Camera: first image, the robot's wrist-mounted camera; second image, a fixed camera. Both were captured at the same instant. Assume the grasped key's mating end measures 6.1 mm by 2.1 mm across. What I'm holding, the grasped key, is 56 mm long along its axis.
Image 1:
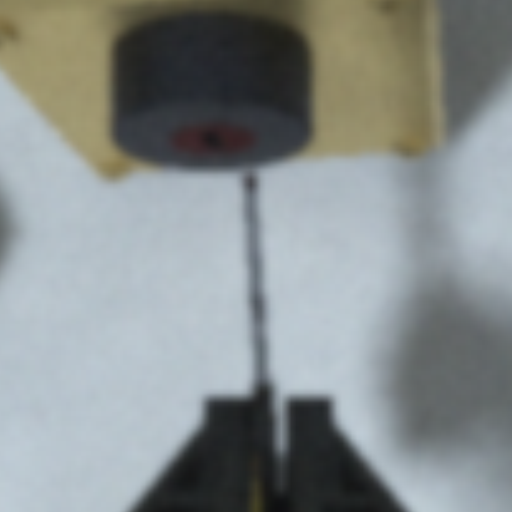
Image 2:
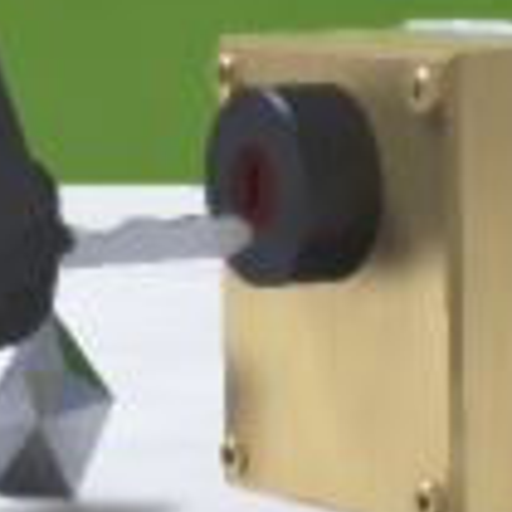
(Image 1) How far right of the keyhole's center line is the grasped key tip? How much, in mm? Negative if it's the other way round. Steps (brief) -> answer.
Leading end at (249, 175), keyhole at (213, 140)
Gap along the axis ≈ 3.4 mm
Pushed straight in, it lands at (248, 152)
Its miss has a component of 35.4 px right
Scale that way ≈ 7.26 px/mm
Offset = 35.4 / 7.26 = 4.9 mm
Answer: 4.9

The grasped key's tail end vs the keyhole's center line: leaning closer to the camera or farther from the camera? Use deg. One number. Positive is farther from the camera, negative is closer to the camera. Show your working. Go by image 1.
If it were straight, the grasped key would be seen about 71° from end-on
It's seen about 71° from end-on
Its tail end leans 71 - 71 = 0°
Answer: 0

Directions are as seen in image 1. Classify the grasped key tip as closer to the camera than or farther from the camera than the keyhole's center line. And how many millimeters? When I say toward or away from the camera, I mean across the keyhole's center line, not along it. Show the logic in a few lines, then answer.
Image 1: leading end at (249, 175), keyhole at (213, 140)
Image 2: leading end at (247, 231), keyhole at (253, 187)
Let g be the gap along the axis, d the offset away from image 1's camera, and s the offset to the right in image 1
s ≈ 4.9 mm
In image 1 it looks 4.9 mm out along the axis: 0.94 g + 0.34 d - 0.01 s = 4.9
In image 2 it looks 6.0 mm across the axis (down is positive): 0.96 d + 0.27 s = 6.0
Solving: g = 3.5 mm, d = 4.9 mm
Answer: Farther, 4.9 mm

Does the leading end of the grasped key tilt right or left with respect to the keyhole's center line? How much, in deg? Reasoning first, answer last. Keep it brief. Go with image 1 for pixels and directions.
Leading end at (249, 175)
30 mm back along its center line: (262, 387)
If it were straight, that would be at (254, 388)
The difference has a component of 8.2 px right
At about 7.39 px/mm, that's 8.2 / 7.39 = 1.1 mm
Its tail end leans asin(1.1 / 30) = 2° that way, so its leading end points left
Answer: Left, 2 degrees
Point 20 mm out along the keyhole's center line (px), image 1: (215, 283)
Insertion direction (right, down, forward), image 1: [-0.03, -0.99, 0.16]
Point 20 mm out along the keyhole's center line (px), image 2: (124, 195)
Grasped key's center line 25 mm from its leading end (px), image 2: (87, 243)
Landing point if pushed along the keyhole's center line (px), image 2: (269, 230)
